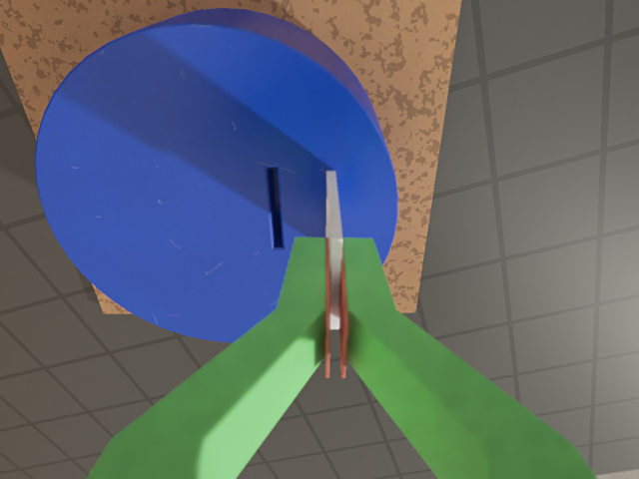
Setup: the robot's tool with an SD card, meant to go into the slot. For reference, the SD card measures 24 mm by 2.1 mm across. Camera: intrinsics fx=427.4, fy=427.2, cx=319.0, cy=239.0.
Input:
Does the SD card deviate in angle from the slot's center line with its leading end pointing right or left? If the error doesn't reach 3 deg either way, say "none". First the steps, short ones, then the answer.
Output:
Leading end at (330, 212)
30 mm back along its center line: (335, 281)
If it were straight, that would be at (332, 282)
The difference has a component of 2.8 px right
At about 4.75 px/mm, that's 2.8 / 4.75 = 0.6 mm
Its tail end leans asin(0.6 / 30) = 1° that way, so its leading end points left
Final answer: none
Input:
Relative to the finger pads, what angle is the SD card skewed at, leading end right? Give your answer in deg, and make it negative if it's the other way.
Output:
-1
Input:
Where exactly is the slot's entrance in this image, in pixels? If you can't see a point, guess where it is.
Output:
(275, 210)
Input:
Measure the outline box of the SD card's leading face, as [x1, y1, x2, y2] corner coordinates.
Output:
[325, 170, 335, 249]
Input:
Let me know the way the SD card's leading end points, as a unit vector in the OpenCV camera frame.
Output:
[-0.01, -0.54, 0.84]
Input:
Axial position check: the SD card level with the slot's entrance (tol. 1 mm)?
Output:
yes
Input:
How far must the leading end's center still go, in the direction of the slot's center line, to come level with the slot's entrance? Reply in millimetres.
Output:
0.2 mm
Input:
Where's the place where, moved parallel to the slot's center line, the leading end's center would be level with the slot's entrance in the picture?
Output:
(330, 211)
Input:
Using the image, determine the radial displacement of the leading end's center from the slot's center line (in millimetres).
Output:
14.9 mm
